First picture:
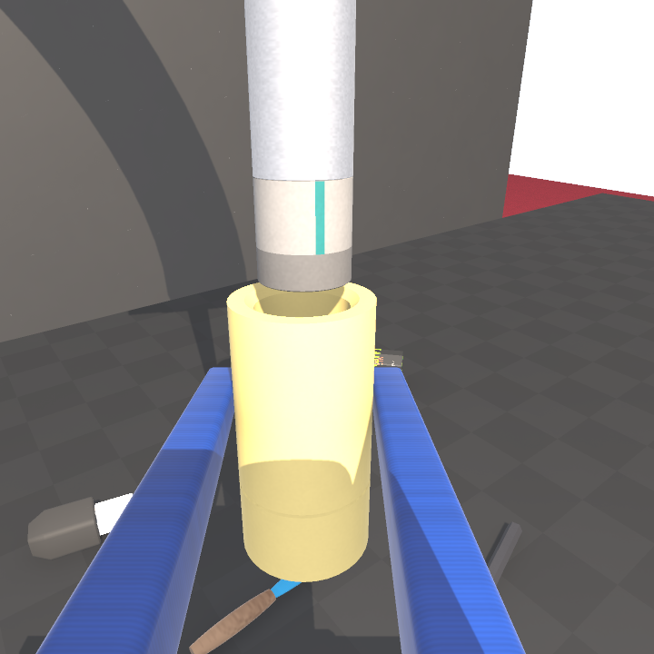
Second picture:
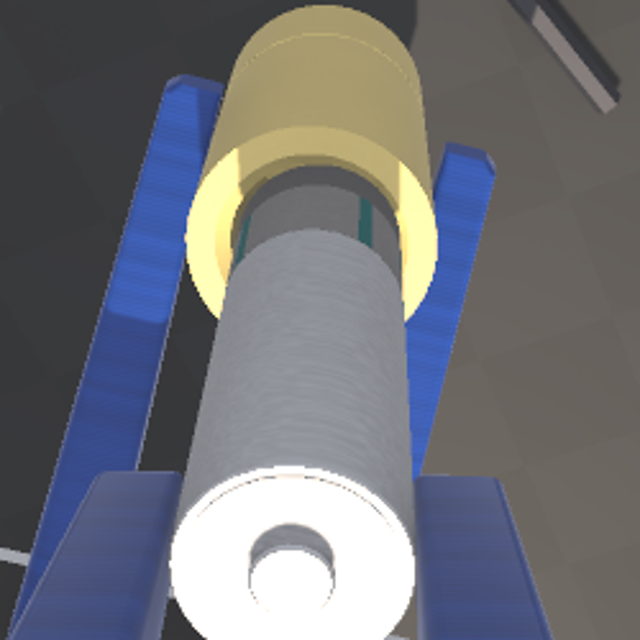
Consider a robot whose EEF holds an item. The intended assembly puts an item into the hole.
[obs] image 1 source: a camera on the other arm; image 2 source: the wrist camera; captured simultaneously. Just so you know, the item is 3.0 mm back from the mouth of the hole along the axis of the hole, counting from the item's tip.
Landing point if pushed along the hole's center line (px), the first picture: (304, 294)
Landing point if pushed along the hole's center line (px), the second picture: (320, 230)
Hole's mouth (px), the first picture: (302, 297)
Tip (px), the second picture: (319, 240)
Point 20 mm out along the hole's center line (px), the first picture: (300, 192)
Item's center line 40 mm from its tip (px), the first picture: (301, 51)

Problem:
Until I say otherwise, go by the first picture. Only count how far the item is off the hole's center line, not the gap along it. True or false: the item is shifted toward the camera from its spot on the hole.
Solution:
False

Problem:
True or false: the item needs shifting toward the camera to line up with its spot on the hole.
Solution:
True
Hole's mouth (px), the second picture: (311, 246)
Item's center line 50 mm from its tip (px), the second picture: (300, 468)
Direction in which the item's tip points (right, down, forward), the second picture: [0.02, -0.45, 0.89]
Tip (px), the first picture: (304, 279)
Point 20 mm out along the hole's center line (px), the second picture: (304, 320)

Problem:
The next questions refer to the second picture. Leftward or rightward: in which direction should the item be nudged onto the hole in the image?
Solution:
Leftward

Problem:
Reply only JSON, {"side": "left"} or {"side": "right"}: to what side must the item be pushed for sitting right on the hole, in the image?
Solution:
{"side": "left"}
